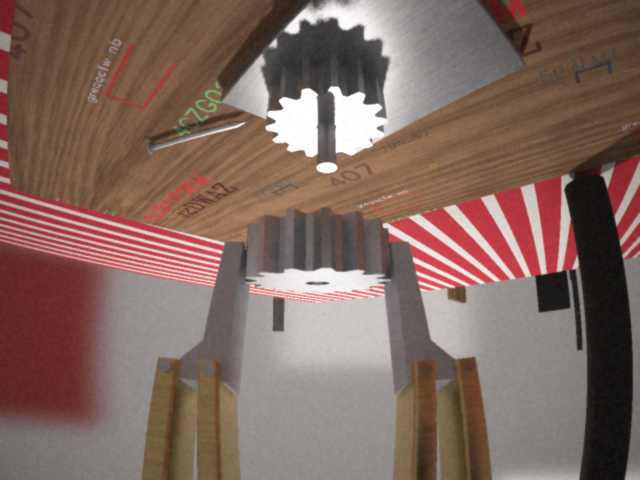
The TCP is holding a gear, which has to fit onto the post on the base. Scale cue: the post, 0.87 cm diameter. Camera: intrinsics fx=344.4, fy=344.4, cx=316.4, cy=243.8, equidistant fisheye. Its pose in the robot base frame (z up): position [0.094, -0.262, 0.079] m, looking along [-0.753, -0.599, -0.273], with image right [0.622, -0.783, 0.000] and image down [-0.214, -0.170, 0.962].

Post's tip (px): [327, 167]
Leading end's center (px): [317, 233]
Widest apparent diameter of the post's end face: 20 px
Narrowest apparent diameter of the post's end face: 9 px
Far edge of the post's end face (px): [327, 172]
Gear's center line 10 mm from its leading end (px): [317, 258]
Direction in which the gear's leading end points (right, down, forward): [0.00, -0.96, 0.27]
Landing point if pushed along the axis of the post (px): [317, 166]
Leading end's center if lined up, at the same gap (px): [327, 235]
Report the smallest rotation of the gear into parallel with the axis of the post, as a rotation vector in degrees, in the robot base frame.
[0, 0, 0]
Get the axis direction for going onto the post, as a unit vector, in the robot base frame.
[0.00, 0.00, -1.00]
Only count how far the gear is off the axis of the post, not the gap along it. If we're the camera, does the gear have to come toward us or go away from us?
away from us
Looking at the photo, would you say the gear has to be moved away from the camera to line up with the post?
Yes
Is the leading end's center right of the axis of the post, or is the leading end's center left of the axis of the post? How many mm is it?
4 mm left
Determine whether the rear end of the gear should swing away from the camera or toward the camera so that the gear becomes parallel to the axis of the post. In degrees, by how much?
0 deg
